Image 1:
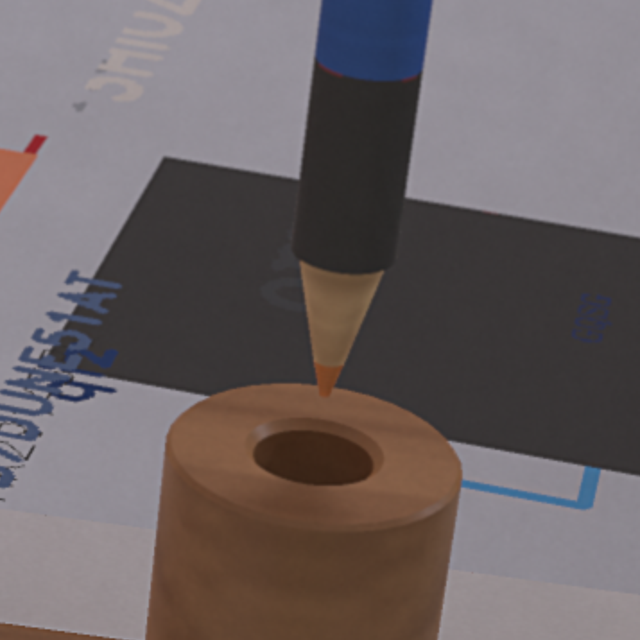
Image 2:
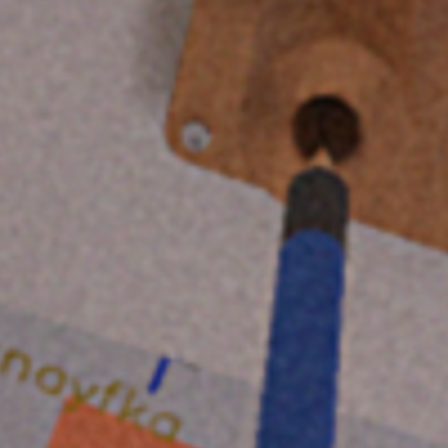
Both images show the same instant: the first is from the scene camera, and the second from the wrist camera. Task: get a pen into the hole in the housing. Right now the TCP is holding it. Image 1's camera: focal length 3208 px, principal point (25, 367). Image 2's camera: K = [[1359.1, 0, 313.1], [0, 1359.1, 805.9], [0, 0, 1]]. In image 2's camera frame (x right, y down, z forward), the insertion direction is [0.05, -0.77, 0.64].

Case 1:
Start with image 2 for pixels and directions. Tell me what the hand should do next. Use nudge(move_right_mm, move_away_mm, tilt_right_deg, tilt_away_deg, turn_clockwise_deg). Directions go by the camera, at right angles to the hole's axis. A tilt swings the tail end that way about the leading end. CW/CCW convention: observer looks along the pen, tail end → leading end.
nudge(0.2, -0.2, 0, 0, 0)
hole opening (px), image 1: (314, 451)
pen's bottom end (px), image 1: (324, 394)
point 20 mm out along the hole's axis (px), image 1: (345, 206)
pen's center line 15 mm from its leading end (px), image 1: (349, 209)
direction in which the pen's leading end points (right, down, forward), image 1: [-0.07, 0.89, 0.46]
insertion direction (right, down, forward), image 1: [-0.07, 0.88, 0.46]
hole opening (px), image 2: (325, 133)
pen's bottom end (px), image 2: (321, 152)
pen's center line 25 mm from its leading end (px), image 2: (312, 256)
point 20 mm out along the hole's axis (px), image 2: (318, 211)
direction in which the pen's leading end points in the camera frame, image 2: [0.05, -0.77, 0.63]
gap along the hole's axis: 5 mm
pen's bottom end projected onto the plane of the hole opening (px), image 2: (323, 134)
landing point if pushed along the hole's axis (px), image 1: (317, 452)
